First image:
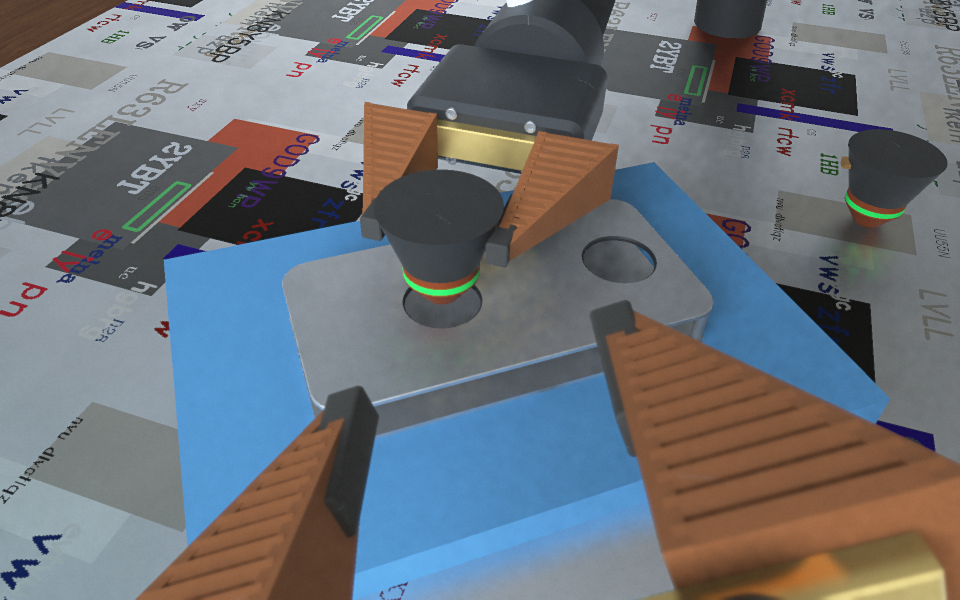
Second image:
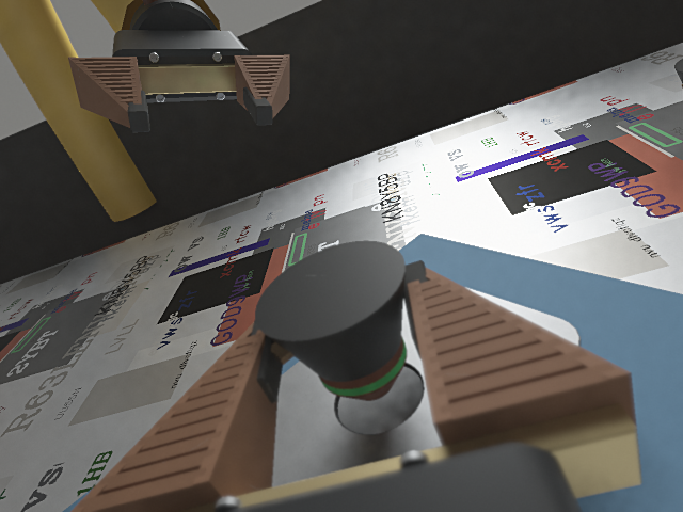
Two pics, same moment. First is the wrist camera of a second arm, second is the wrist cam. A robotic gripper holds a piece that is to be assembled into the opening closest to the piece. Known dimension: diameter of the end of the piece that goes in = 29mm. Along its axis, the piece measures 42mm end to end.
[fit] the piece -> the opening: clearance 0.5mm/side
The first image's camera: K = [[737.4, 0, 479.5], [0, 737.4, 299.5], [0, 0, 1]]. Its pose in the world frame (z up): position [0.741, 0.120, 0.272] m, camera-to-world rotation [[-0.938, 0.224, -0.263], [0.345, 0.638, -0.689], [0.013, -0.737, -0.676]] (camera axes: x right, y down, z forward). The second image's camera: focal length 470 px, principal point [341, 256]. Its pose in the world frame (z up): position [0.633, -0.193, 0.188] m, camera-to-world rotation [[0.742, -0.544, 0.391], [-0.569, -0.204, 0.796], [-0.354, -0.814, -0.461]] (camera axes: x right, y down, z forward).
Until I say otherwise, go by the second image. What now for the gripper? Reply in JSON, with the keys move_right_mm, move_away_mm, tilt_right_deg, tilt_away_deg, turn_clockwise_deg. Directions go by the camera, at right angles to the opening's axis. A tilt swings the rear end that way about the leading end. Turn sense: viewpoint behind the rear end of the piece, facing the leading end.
{"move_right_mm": 0.0, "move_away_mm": -0.3, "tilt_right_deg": 0, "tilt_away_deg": 0, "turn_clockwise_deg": 0}
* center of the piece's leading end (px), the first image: [442, 292]
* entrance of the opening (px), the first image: [442, 300]
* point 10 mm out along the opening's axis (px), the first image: [442, 281]
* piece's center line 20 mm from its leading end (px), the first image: [440, 252]
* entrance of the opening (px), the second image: [378, 394]
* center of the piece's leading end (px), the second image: [373, 384]
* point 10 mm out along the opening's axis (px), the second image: [368, 373]
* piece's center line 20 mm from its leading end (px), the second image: [353, 340]
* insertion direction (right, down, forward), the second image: [0.35, 0.81, 0.46]
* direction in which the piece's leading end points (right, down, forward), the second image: [0.35, 0.82, 0.46]
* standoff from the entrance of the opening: 4.2 mm
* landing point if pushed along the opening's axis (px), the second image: [377, 393]
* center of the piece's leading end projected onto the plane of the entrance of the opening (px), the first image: [442, 300]
